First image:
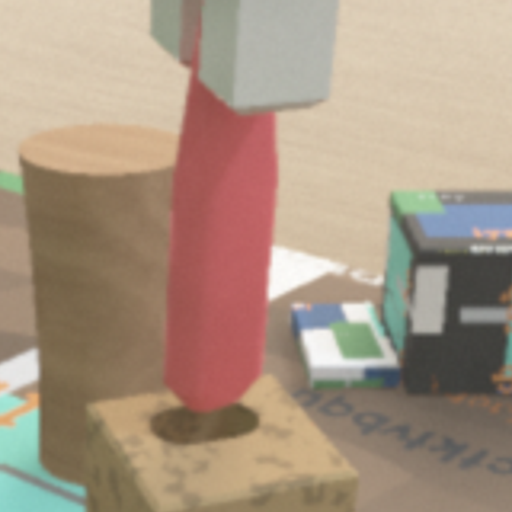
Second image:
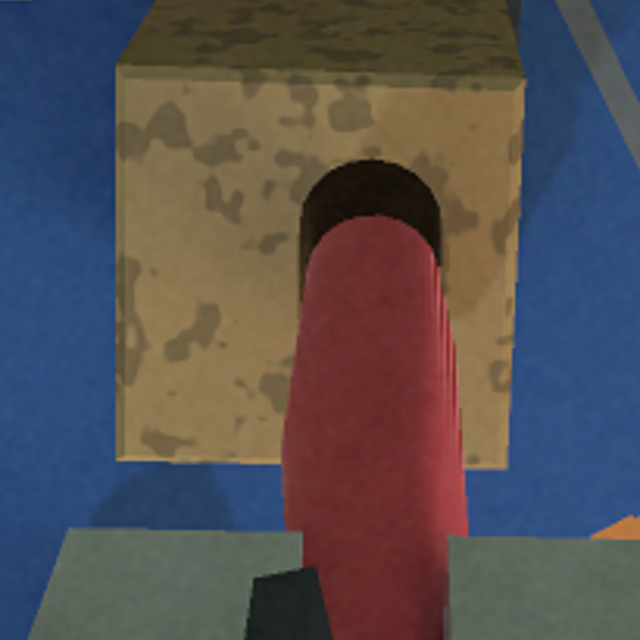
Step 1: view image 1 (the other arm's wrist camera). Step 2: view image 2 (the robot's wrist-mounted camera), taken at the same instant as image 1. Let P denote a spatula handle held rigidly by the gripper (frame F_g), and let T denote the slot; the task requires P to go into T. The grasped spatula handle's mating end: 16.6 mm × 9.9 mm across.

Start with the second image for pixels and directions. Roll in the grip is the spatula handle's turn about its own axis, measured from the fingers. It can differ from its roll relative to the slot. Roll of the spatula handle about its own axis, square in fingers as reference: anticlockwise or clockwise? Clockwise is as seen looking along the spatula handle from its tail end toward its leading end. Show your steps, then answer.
Across its leading end, its midline runs from [345, 310] to [420, 294]
Square in the fingers, that would run from [344, 301] to [421, 303]
So it's rolled about 14° anticlockwise
Answer: Anticlockwise
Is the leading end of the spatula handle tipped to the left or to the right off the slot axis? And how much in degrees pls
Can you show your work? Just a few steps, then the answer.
Leading end at [382, 302]
50 mm back along its center line: [372, 622]
If it were straight, that would be at [372, 622]
The difference has a component of 0.0 px to the right
At about 19.05 px/mm, that's 0.0 / 19.05 = 0.0 mm
Its tail end leans asin(0.0 / 50) = 0° that way
Answer: 0°
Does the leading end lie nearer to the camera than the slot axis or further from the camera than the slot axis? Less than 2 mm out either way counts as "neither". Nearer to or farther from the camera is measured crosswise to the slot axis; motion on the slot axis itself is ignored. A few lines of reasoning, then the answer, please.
The second image: leading end at [382, 302], slot at [369, 269]
The first image: leading end at [211, 398], slot at [204, 422]
Let g be the gap along the axis, d the offset away from the second image's camera, and s the offset to the right in the second image
s ≈ 1.1 mm
In the second image it looks 2.5 mm out along the axis: 0.32 g + 0.95 d - 0.01 s = 2.5
In the first image it looks 3.9 mm out along the axis: 0.85 g + 0.21 d + 0.48 s = 3.9
Solving: g = 3.6 mm, d = 1.4 mm
Answer: neither
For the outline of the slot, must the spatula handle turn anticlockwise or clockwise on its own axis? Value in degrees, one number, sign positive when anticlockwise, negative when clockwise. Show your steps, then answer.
Across its leading end, its midline runs from [345, 310] to [420, 294]
Matched to the slot, that would run from [344, 301] to [421, 303]
So it's rolled about 14° anticlockwise
Answer: -14
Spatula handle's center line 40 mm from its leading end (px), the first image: [227, 155]
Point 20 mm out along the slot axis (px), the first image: [211, 308]
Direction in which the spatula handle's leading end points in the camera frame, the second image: [-0.04, -0.24, 0.97]
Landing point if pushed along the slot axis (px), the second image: [383, 287]
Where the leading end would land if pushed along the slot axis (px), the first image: [210, 417]
